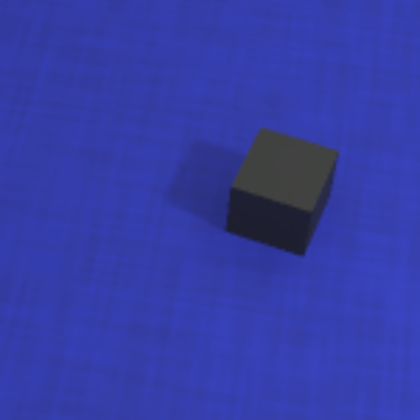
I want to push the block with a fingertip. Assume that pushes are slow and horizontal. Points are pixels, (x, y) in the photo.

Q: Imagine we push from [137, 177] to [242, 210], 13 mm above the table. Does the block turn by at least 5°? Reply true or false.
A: true
